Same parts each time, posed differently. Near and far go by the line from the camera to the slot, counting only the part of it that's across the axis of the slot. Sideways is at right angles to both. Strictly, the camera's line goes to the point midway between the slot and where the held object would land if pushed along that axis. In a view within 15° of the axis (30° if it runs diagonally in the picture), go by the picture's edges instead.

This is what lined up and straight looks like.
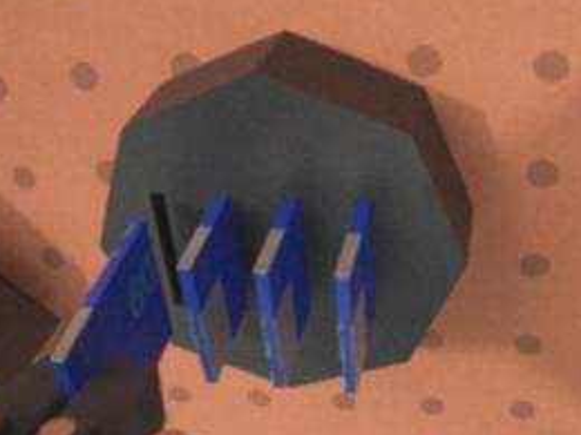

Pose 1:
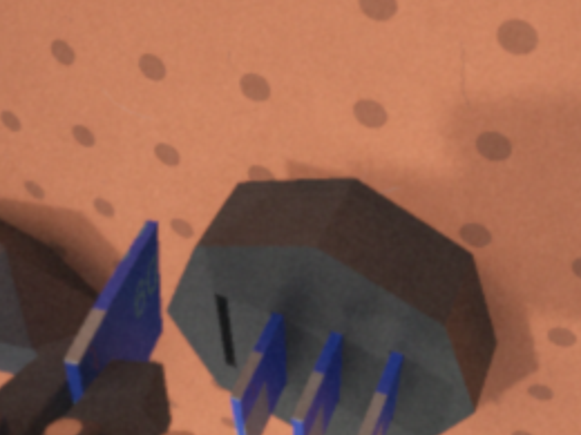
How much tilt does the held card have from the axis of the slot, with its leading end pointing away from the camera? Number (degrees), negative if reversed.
+14.6
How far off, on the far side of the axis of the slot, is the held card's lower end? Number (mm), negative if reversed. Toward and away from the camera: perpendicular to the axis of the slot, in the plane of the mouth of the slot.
-21.4
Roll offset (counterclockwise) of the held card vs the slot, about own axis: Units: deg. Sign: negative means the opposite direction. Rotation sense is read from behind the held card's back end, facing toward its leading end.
-1.6

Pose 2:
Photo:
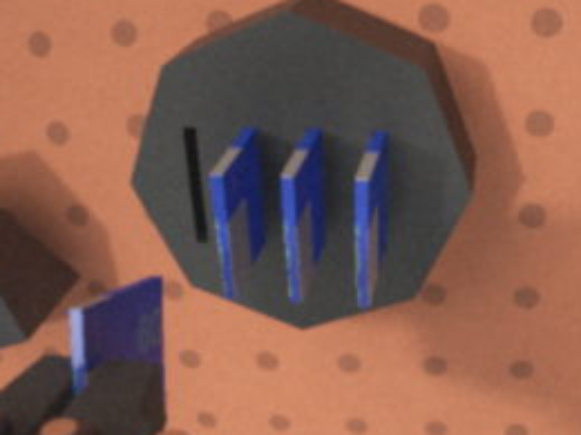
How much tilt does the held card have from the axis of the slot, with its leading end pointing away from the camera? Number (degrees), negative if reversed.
+21.4
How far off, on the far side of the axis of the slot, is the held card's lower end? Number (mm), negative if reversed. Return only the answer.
+14.9
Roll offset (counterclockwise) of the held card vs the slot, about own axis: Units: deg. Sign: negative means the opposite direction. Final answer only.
0.0

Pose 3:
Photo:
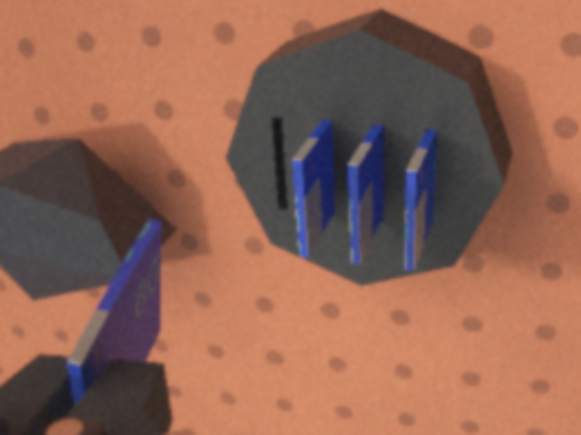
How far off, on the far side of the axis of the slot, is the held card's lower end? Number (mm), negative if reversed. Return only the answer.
-7.0
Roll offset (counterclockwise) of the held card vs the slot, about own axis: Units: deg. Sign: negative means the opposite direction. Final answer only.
-12.5

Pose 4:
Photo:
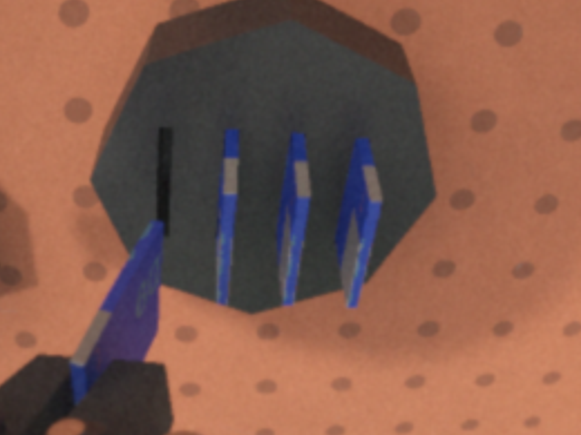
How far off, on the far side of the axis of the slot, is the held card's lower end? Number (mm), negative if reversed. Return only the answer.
+5.4
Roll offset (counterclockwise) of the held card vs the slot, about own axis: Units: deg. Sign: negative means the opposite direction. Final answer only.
-2.5

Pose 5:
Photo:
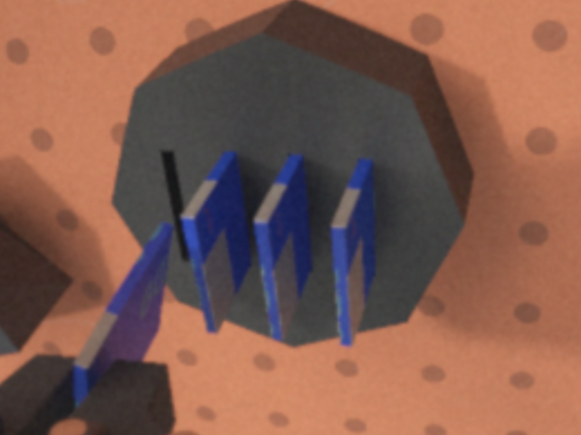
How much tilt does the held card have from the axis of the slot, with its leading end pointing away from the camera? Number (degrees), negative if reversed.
0.0
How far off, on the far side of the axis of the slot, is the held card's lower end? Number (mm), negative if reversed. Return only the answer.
+0.7
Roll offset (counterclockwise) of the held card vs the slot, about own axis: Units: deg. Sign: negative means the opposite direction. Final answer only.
-18.2

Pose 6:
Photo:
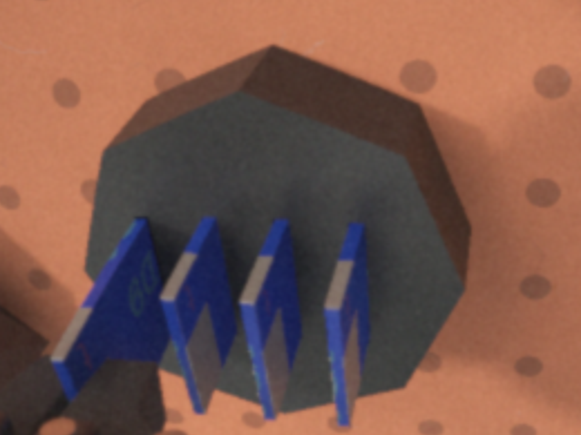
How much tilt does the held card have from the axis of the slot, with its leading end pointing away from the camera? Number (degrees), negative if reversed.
+0.2
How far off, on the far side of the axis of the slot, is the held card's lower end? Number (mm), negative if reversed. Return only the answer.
+0.1
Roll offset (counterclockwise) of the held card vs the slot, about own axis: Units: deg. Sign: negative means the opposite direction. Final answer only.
0.0

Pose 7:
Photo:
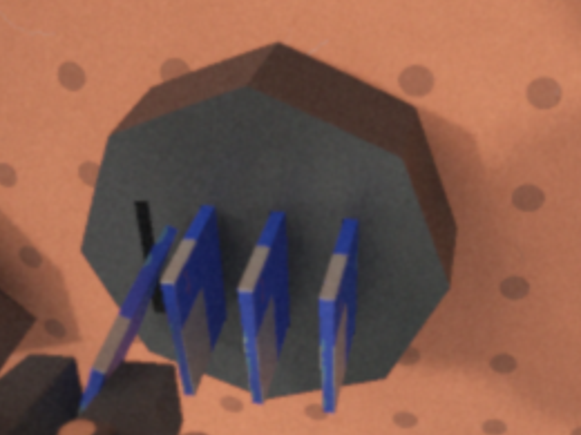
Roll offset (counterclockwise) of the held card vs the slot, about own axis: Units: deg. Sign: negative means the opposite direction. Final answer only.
-25.1
